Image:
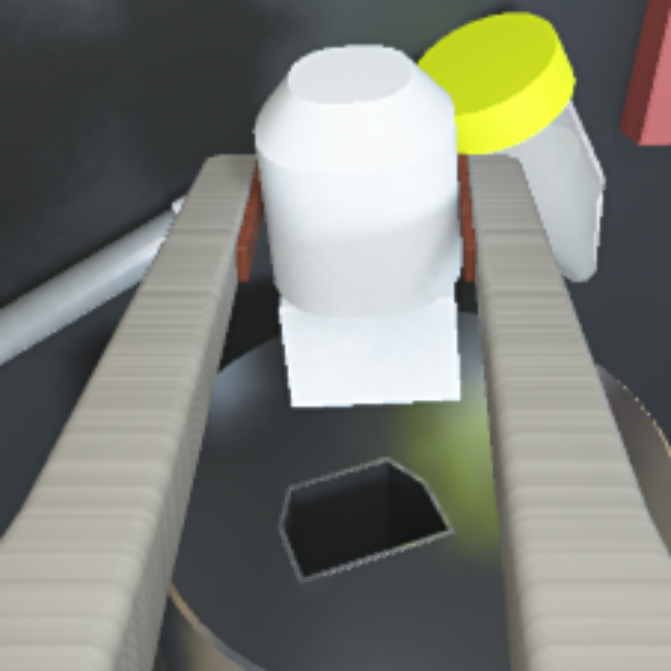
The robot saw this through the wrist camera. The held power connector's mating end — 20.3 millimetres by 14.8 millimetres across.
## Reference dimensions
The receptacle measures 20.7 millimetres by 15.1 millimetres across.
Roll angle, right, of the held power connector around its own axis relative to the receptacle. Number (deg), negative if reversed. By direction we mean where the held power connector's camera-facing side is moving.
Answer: -22.3

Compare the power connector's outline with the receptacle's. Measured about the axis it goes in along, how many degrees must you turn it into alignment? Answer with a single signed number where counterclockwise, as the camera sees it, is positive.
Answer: +22.3 degrees

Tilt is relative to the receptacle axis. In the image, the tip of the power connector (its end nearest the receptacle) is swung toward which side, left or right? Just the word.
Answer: right

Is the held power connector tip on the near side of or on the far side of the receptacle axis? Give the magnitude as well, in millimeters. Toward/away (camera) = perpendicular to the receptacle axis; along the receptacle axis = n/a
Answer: 4.2 mm to the near side

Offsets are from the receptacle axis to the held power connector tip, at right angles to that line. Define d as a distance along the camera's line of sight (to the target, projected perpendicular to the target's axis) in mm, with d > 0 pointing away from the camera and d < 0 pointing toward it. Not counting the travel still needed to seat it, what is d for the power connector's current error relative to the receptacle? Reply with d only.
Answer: -4.2

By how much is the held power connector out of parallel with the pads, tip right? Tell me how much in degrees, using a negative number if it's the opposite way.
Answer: +3.6

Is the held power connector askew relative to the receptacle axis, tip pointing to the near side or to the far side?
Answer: far side

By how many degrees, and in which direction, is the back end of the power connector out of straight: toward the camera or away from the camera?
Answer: 6.7°, toward the camera

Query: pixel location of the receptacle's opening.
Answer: [358, 512]

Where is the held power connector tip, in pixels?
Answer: [377, 359]

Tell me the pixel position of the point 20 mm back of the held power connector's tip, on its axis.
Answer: [365, 233]

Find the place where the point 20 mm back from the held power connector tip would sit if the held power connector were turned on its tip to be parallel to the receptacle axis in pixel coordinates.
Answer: [376, 221]

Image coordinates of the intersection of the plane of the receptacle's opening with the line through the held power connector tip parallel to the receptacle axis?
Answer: [379, 536]
